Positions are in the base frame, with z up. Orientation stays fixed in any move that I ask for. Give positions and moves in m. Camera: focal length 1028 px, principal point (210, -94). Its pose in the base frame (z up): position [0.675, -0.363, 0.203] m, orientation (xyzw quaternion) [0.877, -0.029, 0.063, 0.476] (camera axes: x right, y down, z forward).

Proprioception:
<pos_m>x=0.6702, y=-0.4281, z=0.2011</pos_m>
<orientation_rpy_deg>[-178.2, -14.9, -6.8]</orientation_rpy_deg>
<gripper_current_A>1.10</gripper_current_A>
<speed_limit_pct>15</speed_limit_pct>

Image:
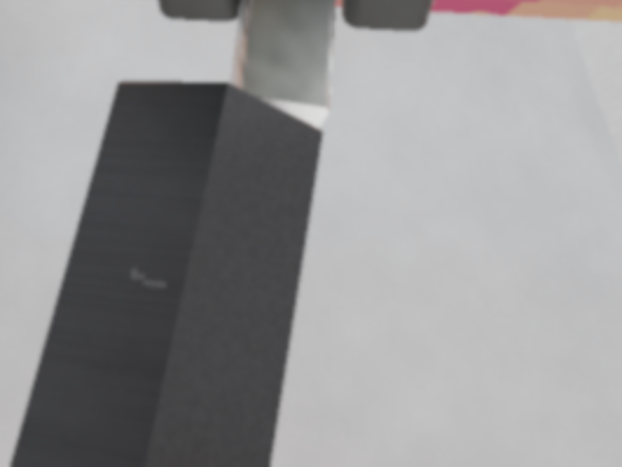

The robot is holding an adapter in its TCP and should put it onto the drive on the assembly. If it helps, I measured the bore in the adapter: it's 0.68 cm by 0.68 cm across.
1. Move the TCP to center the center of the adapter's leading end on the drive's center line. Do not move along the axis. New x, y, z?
x=0.6741, y=-0.4313, z=0.2021
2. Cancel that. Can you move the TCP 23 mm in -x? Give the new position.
x=0.6472, y=-0.4281, z=0.2011
